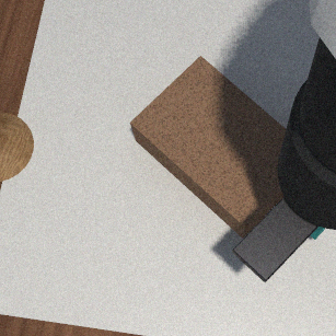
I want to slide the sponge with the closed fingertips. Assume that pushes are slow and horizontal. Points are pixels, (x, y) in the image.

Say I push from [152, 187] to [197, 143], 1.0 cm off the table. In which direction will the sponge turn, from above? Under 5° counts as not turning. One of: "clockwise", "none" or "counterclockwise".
clockwise
